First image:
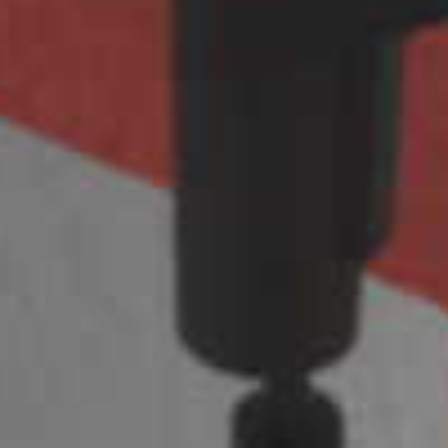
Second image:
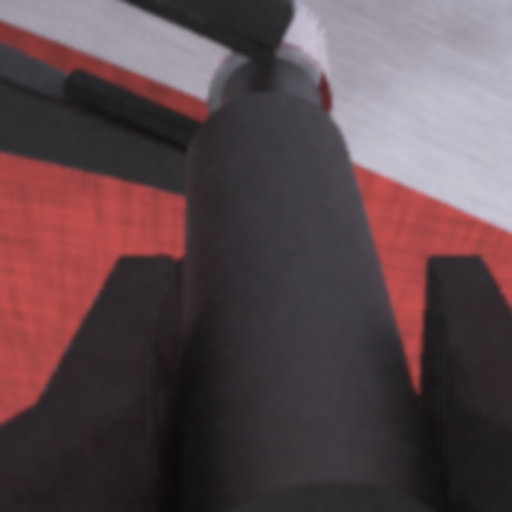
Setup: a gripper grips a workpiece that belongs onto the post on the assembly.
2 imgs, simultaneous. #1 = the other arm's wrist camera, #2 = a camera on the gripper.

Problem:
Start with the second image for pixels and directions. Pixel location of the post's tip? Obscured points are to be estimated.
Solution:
(268, 165)

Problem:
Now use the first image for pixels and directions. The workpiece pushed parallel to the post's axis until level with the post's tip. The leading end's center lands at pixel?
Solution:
(268, 365)

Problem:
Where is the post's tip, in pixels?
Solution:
(286, 359)

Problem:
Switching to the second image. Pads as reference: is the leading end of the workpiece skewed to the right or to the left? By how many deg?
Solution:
left, 5°

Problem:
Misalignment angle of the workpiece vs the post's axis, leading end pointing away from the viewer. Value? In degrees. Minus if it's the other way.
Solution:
-4

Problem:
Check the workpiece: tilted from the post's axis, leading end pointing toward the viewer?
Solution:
yes

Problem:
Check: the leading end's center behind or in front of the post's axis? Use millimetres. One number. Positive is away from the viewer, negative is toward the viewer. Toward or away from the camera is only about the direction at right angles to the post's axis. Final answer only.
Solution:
-1.9

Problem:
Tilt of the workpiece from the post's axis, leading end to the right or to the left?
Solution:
left

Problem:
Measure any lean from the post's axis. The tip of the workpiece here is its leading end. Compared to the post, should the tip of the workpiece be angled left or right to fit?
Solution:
Right.

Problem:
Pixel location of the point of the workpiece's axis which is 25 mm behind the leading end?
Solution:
(284, 295)

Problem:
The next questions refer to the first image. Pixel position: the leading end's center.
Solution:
(267, 327)

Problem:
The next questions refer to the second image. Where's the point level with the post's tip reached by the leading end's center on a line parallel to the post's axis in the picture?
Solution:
(268, 149)

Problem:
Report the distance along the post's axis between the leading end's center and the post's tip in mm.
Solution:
4.9 mm

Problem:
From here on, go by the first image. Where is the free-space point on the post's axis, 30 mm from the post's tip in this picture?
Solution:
(282, 91)

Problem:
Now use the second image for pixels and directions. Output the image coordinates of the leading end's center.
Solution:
(268, 166)

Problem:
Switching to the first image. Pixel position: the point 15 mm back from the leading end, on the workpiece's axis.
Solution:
(270, 189)

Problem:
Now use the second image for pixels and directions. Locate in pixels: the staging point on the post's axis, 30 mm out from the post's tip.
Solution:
(266, 299)

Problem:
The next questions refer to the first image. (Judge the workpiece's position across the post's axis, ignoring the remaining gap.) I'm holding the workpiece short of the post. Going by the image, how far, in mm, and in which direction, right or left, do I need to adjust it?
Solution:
1.7 mm, right

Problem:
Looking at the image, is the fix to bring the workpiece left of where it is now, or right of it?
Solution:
The fix is to bring it right.
